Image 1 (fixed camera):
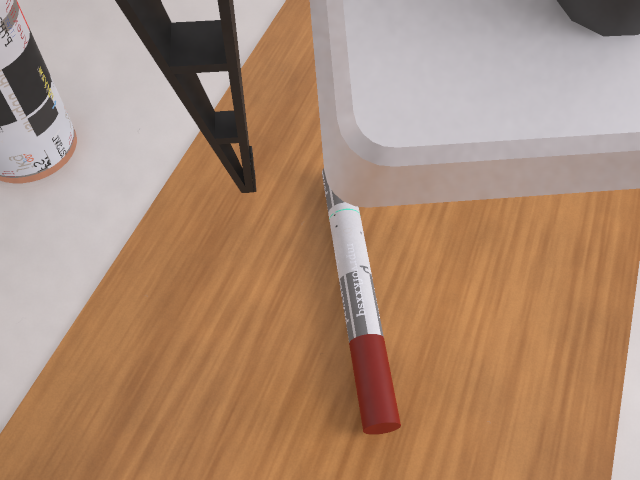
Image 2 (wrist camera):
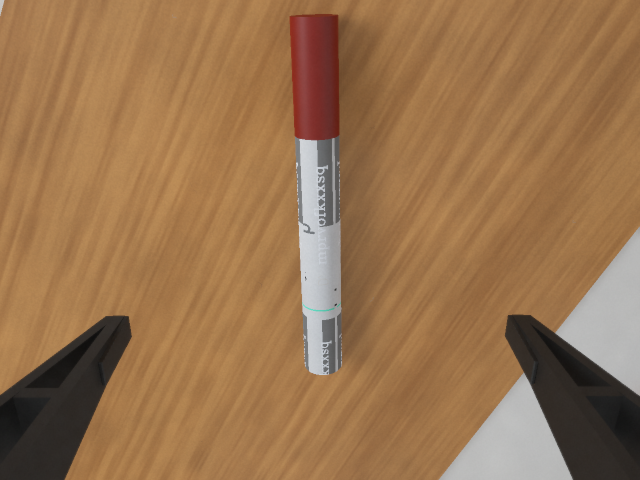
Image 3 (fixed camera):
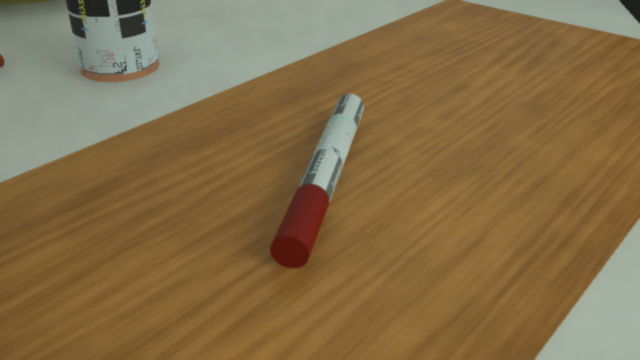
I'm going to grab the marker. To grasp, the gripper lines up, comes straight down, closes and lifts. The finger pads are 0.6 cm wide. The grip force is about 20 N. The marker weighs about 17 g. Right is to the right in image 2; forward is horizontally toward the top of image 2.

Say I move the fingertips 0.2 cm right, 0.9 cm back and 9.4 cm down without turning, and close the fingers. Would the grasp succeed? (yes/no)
yes

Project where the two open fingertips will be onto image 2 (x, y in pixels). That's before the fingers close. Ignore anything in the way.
(213, 213) and (436, 212)

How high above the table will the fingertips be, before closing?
0.8 cm

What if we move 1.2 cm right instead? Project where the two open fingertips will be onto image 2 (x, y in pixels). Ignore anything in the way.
(184, 326) and (559, 325)

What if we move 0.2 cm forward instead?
(129, 316) and (507, 315)
